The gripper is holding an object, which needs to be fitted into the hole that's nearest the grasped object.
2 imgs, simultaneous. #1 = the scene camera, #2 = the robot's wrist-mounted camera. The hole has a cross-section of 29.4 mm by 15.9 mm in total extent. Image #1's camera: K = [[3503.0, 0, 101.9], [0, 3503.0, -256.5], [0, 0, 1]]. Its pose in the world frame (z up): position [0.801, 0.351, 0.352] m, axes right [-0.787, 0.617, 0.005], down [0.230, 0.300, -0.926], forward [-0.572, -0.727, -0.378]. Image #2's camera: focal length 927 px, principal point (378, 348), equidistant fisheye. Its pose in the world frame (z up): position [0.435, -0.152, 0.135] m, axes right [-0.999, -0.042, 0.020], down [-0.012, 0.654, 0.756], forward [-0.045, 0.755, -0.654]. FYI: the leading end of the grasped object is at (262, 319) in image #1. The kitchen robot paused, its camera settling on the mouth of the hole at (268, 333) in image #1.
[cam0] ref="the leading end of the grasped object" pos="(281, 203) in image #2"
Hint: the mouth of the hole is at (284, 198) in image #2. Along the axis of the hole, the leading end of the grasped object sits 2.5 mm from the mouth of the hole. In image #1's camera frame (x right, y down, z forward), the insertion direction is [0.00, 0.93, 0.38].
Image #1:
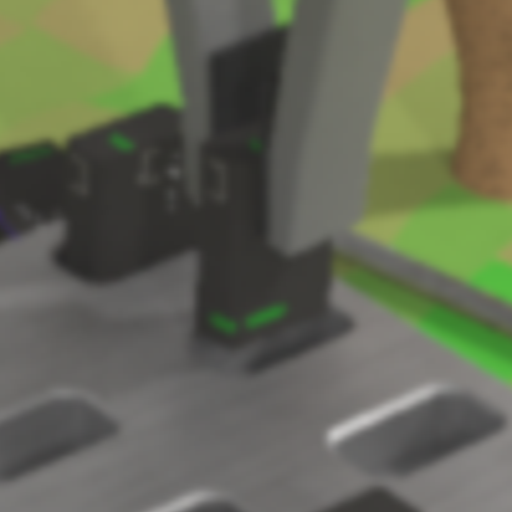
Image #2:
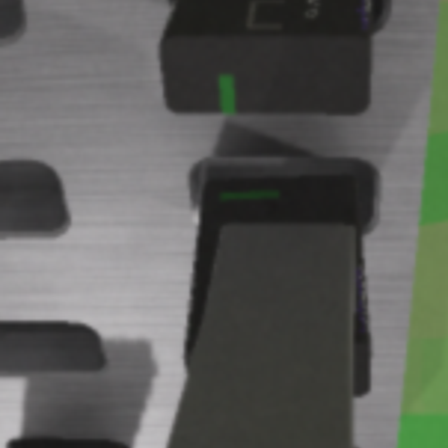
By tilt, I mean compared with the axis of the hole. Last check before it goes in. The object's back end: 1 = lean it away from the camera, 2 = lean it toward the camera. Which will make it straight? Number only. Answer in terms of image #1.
2
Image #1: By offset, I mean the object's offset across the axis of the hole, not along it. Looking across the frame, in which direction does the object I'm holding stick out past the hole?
To the left.
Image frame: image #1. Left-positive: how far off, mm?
1 mm
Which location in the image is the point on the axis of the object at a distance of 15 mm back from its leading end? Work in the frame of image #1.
(265, 244)
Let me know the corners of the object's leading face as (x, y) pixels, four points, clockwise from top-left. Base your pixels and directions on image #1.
(189, 328), (292, 287), (335, 311), (231, 352)
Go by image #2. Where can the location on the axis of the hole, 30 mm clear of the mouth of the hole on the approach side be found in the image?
(274, 335)
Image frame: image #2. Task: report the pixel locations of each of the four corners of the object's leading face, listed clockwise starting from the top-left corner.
(201, 179), (358, 173), (358, 227), (208, 233)
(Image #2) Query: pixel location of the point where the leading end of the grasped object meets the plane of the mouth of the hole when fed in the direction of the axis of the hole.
(282, 193)
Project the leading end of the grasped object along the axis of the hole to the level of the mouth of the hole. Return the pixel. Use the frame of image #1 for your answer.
(262, 331)
